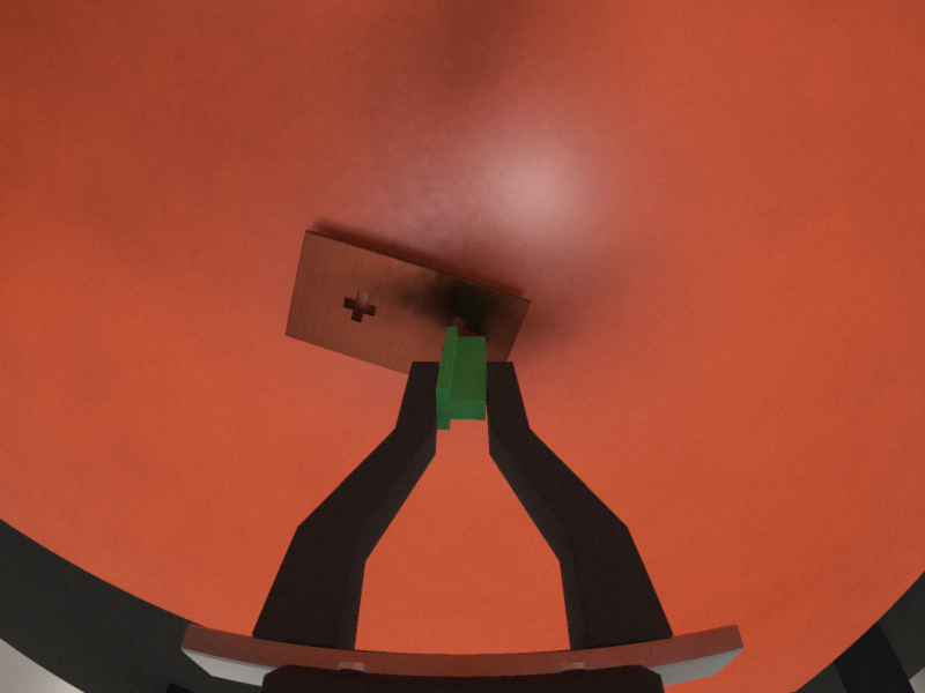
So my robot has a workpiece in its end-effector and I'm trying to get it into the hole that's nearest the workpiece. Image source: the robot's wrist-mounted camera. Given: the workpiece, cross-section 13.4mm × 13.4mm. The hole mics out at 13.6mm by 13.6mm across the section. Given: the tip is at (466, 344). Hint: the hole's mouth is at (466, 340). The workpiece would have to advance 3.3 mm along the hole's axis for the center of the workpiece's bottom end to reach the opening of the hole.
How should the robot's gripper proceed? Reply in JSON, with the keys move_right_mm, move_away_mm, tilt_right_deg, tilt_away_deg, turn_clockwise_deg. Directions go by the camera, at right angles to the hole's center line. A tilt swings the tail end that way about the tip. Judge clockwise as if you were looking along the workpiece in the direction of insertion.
{"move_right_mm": 0.0, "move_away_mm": -0.1, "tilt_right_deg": 0, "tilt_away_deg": 0, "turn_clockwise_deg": 18}
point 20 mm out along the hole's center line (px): (464, 366)
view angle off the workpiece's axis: 24°
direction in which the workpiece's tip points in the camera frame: [0.04, -0.41, 0.91]
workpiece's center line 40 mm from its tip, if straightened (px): (461, 405)
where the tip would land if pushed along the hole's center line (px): (466, 340)
